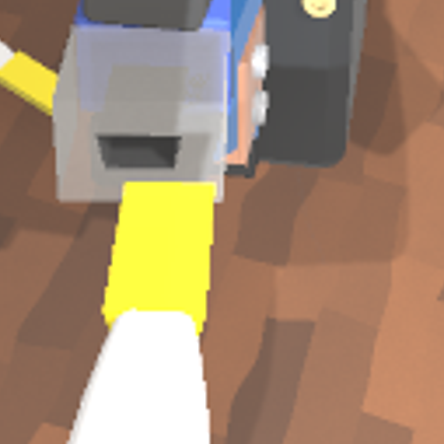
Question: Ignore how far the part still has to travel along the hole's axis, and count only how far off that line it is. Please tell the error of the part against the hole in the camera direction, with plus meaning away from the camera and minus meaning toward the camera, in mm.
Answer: -5.8 mm
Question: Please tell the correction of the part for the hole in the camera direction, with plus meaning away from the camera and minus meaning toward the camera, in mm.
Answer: +5.8 mm
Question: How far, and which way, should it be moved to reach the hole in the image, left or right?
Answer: 3.6 mm left
